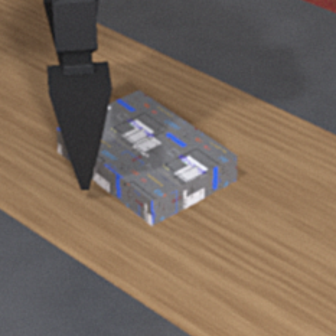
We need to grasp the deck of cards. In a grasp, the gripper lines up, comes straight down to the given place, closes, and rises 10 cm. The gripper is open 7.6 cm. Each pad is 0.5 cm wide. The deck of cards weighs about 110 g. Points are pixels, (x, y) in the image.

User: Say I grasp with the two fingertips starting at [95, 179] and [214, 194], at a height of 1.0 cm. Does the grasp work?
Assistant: No.
